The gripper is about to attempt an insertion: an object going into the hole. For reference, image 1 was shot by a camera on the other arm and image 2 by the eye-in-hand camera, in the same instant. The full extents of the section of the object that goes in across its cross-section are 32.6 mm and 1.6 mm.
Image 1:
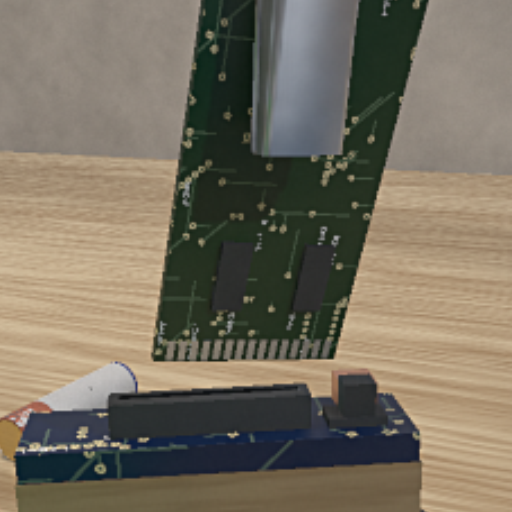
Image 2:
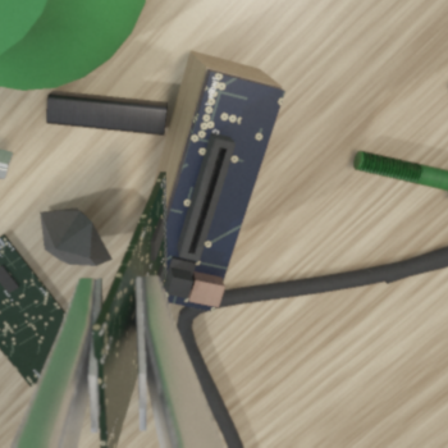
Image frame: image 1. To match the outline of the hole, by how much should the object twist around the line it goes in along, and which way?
Clockwise, 15.1°.
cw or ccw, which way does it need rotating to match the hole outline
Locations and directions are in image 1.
cw
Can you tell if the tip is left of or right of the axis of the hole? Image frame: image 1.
right
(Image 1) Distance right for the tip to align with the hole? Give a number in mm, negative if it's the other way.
-7
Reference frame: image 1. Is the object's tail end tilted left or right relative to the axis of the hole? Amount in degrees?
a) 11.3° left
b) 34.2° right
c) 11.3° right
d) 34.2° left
c
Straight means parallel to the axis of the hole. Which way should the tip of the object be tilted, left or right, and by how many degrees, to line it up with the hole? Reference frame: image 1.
Right, 11.3 degrees
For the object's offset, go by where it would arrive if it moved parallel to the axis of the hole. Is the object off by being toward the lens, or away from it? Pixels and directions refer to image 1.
Toward the lens, 12 mm.
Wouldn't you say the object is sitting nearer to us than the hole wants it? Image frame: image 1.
Yes
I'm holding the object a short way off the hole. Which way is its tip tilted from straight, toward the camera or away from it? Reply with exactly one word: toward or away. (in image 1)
away
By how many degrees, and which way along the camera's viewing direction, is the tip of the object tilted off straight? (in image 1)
11.8° away from the camera
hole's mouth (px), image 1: (208, 392)
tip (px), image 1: (245, 358)
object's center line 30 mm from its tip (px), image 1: (280, 187)
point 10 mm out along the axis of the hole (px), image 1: (206, 340)
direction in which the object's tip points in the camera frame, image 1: [-0.16, 0.82, 0.54]
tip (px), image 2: (163, 225)
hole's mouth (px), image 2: (207, 202)
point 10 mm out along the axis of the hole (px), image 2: (212, 215)
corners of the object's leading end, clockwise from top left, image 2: (160, 170), (166, 171), (167, 276), (161, 276)
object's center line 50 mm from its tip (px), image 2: (117, 357)
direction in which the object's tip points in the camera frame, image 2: [0.19, -0.39, 0.90]
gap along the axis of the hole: 10 mm
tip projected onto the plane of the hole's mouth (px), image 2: (161, 212)
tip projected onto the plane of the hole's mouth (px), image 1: (246, 413)
